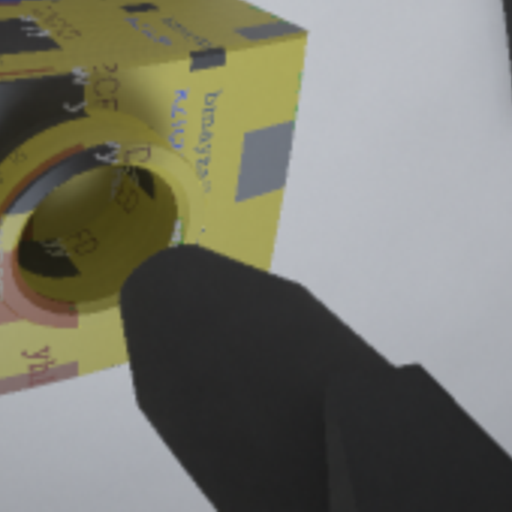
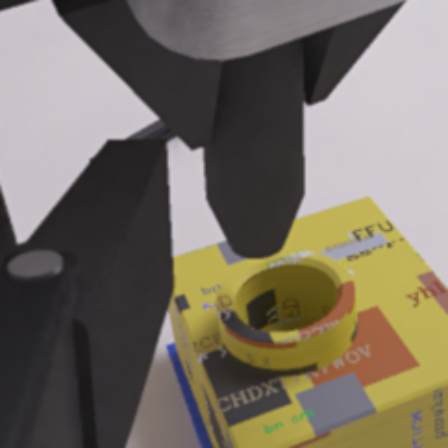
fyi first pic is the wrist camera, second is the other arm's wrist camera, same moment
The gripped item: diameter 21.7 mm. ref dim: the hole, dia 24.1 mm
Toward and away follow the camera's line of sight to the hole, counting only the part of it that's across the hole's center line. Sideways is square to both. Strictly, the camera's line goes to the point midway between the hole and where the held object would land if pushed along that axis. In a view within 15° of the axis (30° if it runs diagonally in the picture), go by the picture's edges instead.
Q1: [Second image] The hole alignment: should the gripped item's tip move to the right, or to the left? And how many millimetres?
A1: Right, 5 mm
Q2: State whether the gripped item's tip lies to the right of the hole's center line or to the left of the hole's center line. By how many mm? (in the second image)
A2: Left, 5 mm
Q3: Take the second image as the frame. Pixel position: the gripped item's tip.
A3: [257, 243]
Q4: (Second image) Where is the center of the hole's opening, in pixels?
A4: [285, 292]
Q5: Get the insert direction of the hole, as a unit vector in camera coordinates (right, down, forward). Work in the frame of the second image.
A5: [0.09, 0.90, 0.42]
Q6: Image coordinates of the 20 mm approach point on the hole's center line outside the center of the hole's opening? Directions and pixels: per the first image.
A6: [181, 331]
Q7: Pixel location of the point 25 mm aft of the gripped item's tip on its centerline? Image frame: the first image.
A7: [297, 430]
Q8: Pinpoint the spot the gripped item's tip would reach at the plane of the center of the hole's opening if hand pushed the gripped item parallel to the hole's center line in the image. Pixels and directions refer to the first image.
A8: [105, 214]
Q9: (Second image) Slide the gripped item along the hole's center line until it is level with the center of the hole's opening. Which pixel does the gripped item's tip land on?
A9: [265, 299]
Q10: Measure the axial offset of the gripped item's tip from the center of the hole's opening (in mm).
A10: 16 mm
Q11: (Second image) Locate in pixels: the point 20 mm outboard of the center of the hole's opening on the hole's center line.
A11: [276, 221]
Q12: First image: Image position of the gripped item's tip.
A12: [166, 282]
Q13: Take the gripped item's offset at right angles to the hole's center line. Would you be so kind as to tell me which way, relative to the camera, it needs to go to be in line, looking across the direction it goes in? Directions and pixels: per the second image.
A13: Away from the camera
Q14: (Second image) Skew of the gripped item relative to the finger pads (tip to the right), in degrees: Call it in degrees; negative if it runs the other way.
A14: -8
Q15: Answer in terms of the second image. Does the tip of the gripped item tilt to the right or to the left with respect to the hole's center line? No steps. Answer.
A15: Left
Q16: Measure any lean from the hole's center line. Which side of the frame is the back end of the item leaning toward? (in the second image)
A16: Right
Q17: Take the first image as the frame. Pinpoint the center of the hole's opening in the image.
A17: [104, 242]
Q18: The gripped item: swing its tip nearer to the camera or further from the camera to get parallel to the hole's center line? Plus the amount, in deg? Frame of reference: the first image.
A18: Further, 5 degrees
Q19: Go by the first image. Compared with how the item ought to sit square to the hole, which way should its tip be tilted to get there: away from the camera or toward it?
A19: Away from the camera
